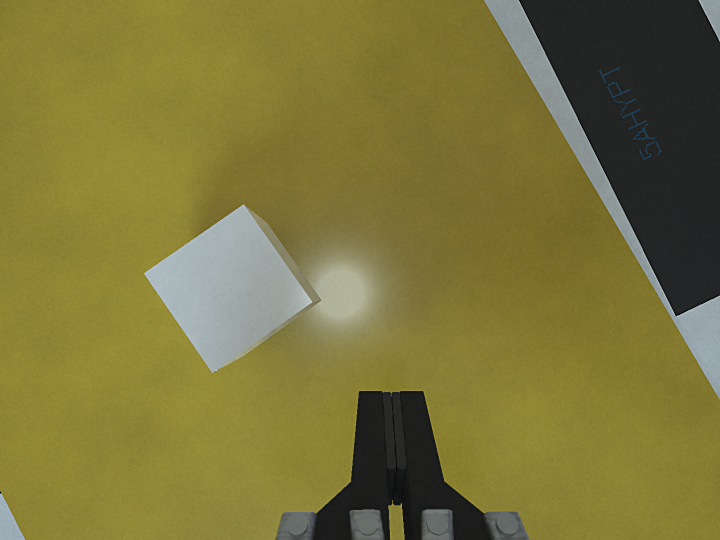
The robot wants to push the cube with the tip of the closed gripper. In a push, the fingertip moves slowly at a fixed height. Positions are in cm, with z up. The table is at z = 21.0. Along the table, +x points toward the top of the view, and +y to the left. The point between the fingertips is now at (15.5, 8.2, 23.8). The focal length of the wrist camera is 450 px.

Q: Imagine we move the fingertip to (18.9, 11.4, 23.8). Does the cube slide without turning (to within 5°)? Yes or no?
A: No

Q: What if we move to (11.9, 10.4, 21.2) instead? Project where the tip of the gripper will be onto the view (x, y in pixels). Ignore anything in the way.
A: (321, 494)

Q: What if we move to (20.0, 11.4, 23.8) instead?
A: (283, 259)

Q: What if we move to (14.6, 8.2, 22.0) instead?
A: (385, 422)
